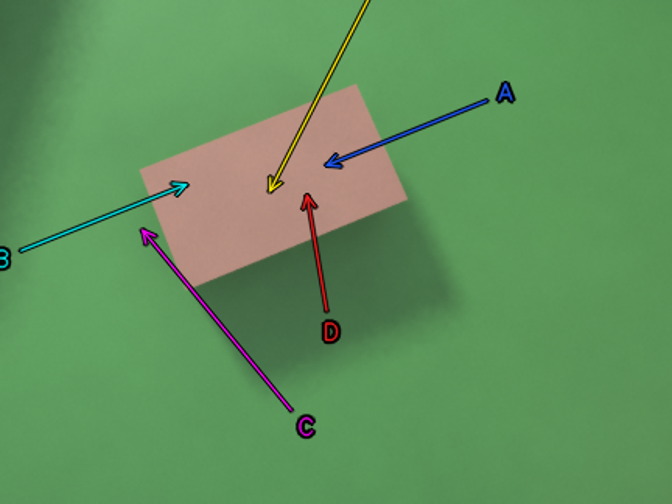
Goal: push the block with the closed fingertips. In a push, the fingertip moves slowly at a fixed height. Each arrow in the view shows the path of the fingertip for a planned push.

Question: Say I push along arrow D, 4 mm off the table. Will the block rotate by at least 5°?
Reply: Yes
